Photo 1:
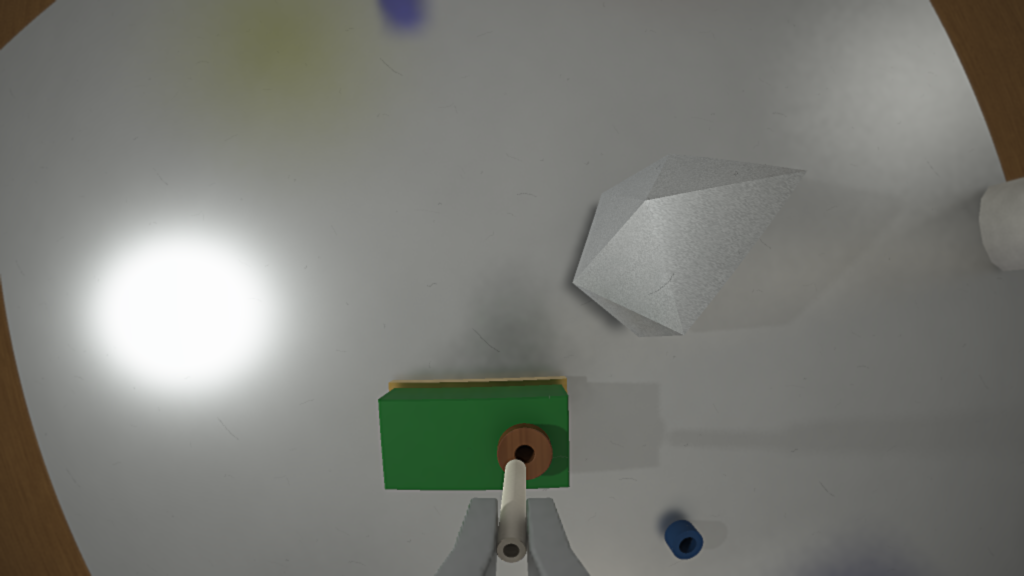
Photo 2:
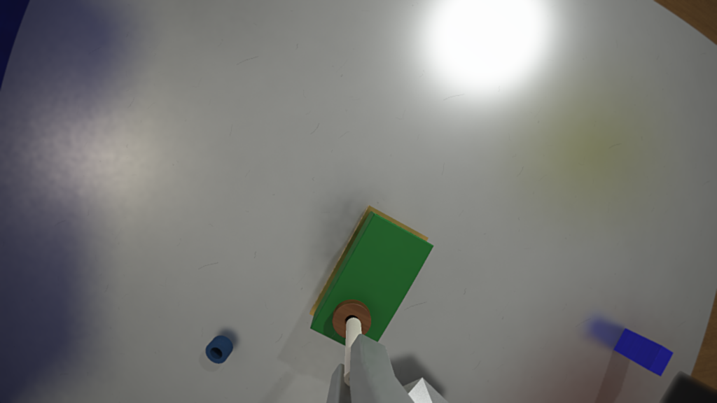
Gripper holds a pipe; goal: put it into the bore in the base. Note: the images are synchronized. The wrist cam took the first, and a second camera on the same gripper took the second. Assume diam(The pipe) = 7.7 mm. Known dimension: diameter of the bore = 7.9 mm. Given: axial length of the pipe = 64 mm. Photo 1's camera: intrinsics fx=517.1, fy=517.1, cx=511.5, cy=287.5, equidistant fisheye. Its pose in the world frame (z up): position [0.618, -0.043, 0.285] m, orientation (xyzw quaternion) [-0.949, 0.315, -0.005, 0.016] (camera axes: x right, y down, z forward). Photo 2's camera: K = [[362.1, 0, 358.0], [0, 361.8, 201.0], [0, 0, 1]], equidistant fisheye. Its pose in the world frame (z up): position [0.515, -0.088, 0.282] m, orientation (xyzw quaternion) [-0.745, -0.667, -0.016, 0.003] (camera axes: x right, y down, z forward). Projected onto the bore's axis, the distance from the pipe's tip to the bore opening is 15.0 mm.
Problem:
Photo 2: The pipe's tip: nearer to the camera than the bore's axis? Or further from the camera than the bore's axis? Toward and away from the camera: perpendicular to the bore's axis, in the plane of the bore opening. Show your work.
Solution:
Photo 2: tip at [353, 324], bore at [351, 321]
Photo 1: tip at [515, 469], bore at [524, 454]
Let g be the gap along the axis, d the offset away from photo 2's camera, and s the offset to the right in photo 2
s ≈ 0.9 mm
In photo 2 it looks 1.5 mm out along the axis: 0.34 g + 0.94 d - 0.01 s = 1.5
In photo 1 it looks 5.2 mm out along the axis: 0.29 g - 0.44 d - 0.85 s = 5.2
Solving: g = 14.9 mm, d = -3.8 mm
=> Nearer

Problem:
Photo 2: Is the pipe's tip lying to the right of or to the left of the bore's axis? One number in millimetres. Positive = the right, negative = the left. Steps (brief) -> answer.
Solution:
Tip at [353, 324], bore at [351, 321]
Gap along the axis ≈ 15.0 mm
Pushed straight in, it lands at [353, 315]
Its miss has a component of 1.7 px to the right
Scale that way ≈ 1.76 px/mm
Offset = 1.7 / 1.76 = 1.0 mm
=> 1.0
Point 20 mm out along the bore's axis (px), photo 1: [526, 470]
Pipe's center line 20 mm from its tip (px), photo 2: [353, 337]
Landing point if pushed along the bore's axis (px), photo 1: [515, 457]
